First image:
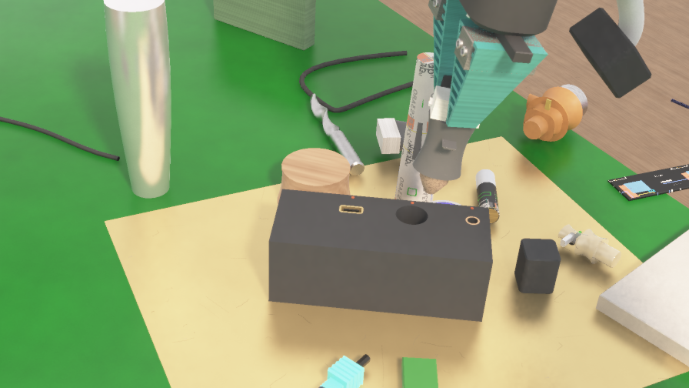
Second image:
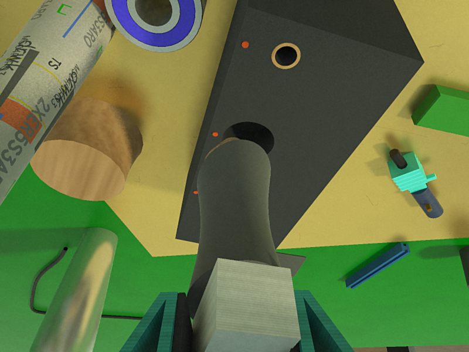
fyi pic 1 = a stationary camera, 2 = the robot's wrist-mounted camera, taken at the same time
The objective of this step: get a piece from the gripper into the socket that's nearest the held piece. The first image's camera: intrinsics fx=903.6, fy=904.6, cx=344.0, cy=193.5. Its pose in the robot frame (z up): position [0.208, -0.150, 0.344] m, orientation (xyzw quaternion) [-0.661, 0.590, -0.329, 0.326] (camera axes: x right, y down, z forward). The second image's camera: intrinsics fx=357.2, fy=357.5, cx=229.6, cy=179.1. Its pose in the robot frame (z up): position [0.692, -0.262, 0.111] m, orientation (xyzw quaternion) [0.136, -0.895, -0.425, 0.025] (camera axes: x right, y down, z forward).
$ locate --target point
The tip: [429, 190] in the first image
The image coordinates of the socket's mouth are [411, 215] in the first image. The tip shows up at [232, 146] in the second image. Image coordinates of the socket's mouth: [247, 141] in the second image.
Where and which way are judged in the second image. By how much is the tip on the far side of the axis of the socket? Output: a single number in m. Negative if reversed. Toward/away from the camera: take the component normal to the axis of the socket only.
-0.0113

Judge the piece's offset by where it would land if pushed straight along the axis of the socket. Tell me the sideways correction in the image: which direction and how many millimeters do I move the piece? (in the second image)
Right, 5.3 mm

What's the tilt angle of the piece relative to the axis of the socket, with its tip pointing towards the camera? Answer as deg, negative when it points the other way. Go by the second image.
-8

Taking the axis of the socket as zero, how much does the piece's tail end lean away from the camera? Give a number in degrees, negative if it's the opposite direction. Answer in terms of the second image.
-8

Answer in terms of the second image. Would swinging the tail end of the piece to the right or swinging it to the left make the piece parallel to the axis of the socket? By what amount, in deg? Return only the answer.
Left, 4 deg

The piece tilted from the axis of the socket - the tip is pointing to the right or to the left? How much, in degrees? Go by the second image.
Left, 4 deg

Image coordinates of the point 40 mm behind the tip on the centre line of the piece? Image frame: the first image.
[446, 138]

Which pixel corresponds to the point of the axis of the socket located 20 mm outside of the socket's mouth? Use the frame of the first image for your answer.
[414, 188]

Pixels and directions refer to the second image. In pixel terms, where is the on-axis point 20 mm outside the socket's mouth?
[245, 182]

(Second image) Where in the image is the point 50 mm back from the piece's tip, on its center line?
[234, 278]

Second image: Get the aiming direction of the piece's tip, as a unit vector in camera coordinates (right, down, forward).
[-0.01, -0.67, 0.74]

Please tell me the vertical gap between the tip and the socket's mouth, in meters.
0.0143 m

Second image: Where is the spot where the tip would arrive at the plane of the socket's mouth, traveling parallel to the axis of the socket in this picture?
[235, 118]

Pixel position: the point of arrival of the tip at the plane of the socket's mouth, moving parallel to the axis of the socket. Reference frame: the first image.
[427, 209]

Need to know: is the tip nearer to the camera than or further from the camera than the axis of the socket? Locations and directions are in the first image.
Further

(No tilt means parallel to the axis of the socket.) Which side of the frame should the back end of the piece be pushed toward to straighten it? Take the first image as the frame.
Left

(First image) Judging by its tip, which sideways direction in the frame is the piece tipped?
Left

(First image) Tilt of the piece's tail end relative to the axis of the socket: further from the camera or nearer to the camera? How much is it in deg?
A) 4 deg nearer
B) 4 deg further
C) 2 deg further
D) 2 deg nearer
D

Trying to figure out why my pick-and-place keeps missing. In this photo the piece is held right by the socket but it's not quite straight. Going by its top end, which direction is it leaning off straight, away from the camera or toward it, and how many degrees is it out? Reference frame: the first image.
Toward the camera, 2°
